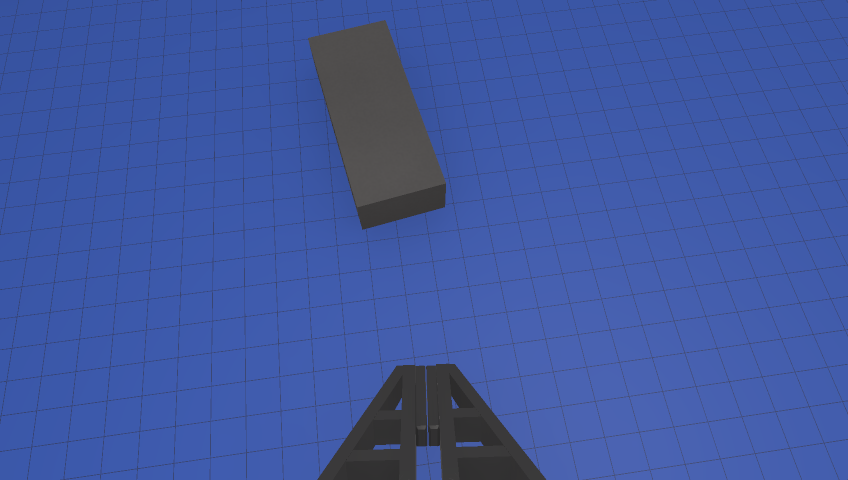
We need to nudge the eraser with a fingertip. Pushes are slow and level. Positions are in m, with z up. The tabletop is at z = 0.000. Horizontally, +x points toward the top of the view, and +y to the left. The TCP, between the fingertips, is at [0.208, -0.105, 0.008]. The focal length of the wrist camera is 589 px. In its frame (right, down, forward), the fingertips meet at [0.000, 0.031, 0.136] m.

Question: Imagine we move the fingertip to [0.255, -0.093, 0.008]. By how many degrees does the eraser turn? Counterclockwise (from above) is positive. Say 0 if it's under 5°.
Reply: 0

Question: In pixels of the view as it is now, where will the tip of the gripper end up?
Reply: [381, 196]
